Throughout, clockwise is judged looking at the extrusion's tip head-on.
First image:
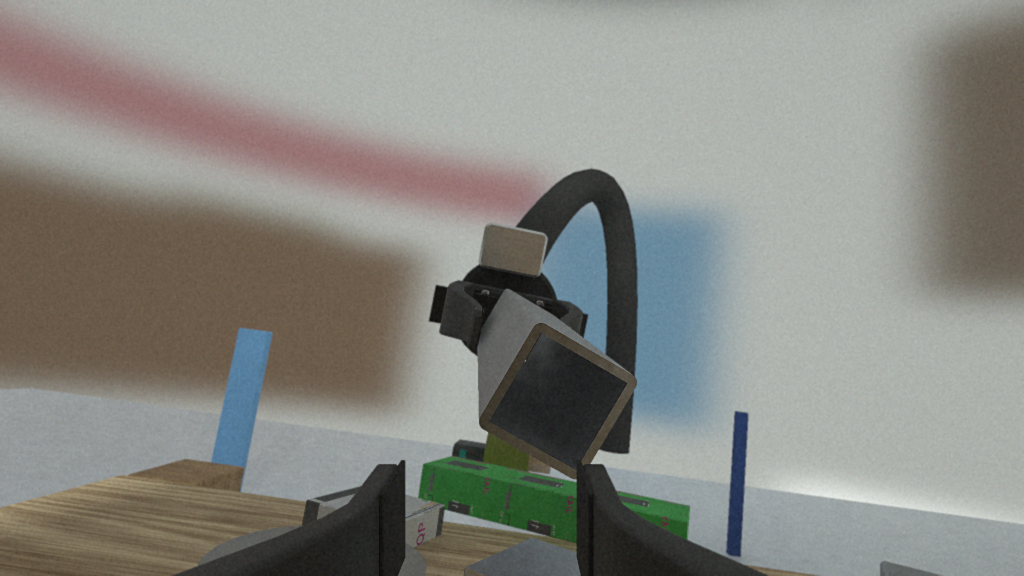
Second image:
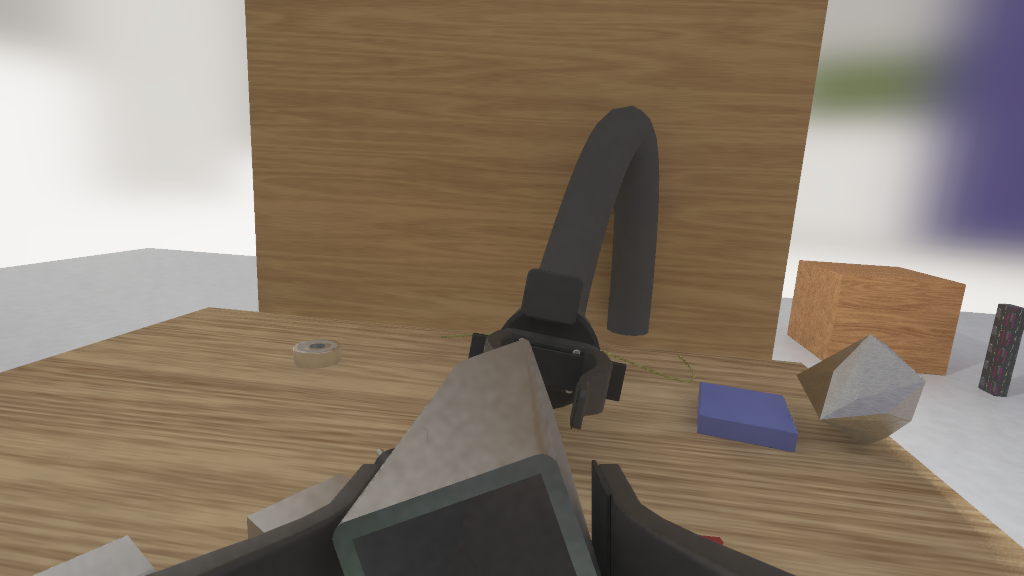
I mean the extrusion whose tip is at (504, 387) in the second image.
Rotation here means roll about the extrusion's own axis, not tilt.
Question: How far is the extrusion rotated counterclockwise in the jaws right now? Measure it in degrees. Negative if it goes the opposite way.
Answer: -19
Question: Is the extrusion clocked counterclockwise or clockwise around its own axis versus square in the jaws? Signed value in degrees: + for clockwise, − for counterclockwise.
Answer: 19
